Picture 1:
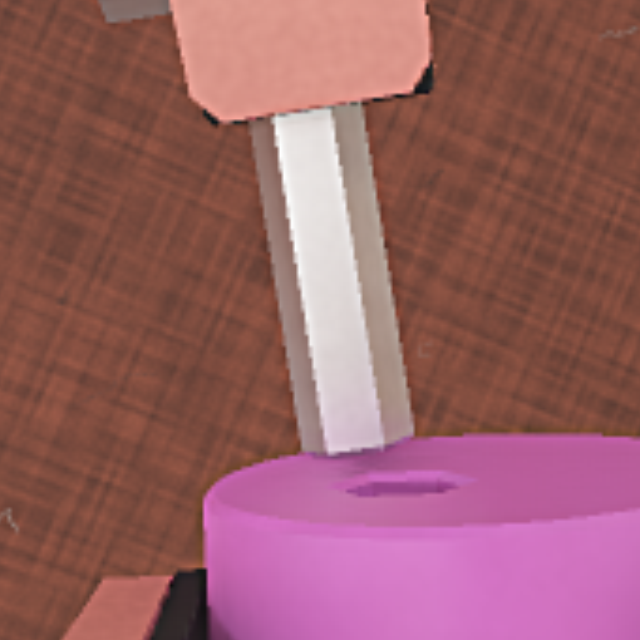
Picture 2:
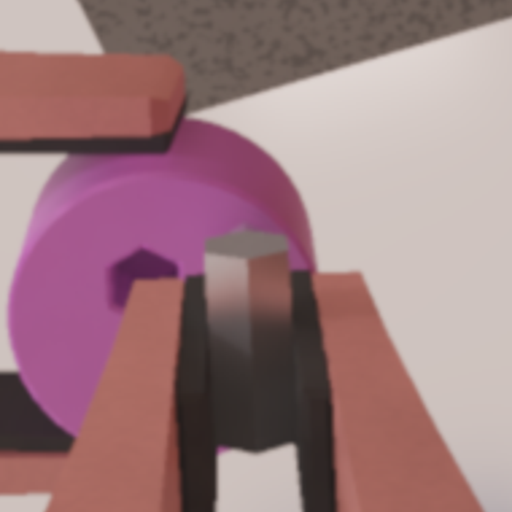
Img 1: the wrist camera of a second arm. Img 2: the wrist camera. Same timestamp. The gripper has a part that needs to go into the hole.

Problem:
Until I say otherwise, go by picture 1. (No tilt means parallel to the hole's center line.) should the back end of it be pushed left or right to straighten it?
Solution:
right
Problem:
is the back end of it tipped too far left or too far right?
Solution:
left
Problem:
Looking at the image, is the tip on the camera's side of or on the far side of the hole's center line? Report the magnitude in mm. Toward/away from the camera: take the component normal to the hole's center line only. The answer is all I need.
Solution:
9.5 mm to the far side
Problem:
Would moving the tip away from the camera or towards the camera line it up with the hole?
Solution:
towards
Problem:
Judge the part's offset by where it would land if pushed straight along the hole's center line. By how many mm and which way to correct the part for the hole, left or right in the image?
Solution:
2.3 mm right
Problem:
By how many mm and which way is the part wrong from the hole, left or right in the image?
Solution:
2.3 mm left
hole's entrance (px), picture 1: (402,482)
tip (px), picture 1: (359,448)
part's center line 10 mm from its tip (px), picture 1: (332,279)
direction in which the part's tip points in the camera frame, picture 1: [0.16, 0.99, 0.02]
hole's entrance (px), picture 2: (145,285)
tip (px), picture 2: (246,256)
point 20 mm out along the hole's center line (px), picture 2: (133,397)
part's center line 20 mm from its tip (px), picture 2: (250,336)
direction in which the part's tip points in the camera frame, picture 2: [0.03, -0.13, 0.99]
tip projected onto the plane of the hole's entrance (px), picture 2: (246,253)
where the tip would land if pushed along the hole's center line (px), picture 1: (359,456)
